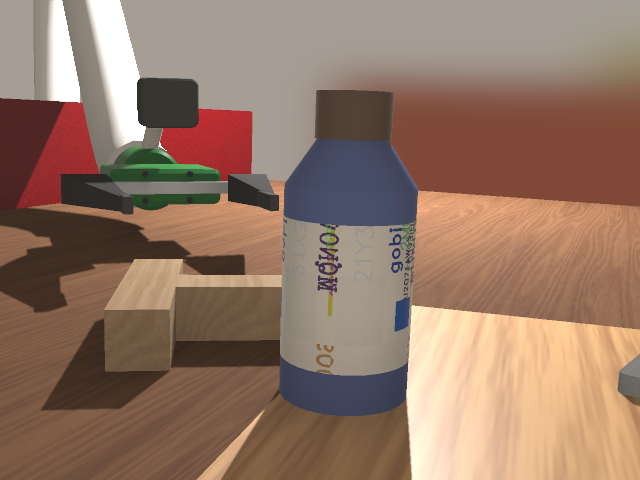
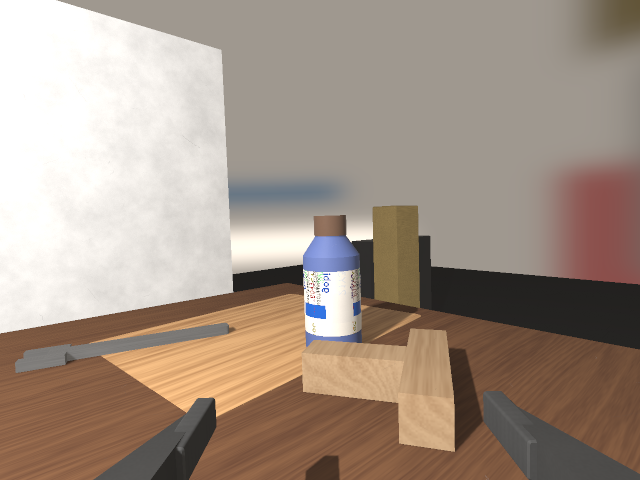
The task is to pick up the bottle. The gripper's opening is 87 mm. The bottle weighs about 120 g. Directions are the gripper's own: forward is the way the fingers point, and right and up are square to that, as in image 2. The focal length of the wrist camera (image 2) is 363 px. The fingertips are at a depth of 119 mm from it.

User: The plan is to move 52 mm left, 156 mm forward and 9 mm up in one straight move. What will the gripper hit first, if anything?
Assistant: Nothing

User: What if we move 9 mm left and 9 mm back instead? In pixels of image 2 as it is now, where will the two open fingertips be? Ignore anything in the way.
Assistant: [177, 429] and [465, 423]

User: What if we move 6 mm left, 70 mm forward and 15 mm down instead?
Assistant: [246, 369] and [413, 364]

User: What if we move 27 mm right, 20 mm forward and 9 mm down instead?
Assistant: [303, 406] and [532, 401]

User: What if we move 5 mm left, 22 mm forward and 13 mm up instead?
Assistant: [217, 349] and [443, 343]
